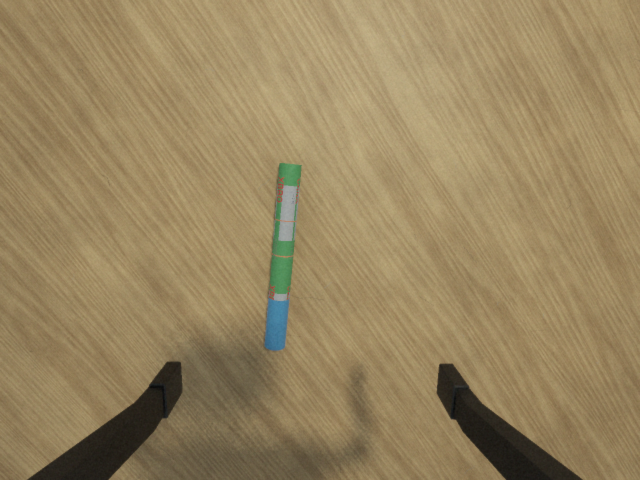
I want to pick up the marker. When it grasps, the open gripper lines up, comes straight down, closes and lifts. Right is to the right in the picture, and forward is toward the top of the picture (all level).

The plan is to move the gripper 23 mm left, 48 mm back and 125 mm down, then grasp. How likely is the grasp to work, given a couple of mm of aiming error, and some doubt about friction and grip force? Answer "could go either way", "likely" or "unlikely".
likely
